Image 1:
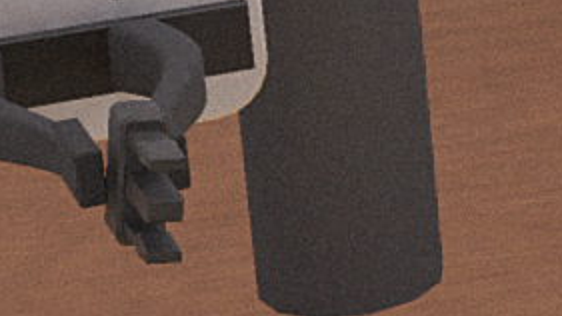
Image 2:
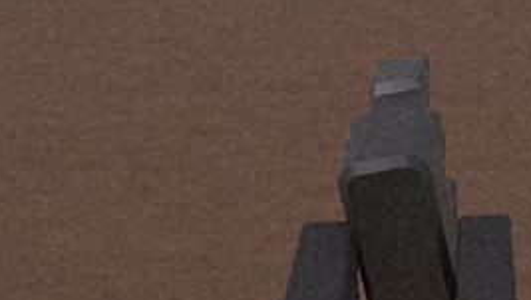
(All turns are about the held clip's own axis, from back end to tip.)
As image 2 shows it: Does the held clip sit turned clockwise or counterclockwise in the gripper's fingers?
counterclockwise

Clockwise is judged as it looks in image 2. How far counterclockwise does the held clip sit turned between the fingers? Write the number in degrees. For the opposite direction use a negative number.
9
